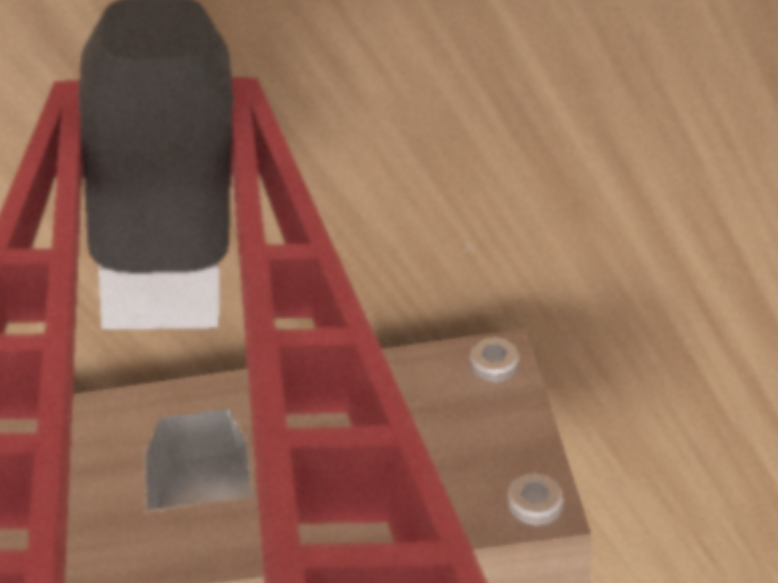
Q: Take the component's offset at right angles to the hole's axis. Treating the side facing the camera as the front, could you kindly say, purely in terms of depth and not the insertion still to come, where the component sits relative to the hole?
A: In front of it
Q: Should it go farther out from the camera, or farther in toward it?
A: Farther out from the camera, 4 mm.
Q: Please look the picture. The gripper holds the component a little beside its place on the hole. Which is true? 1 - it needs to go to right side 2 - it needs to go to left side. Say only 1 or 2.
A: 2
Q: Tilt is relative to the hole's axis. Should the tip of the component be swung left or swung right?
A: It should be swung right.
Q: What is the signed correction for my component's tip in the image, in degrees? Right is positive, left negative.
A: 10°
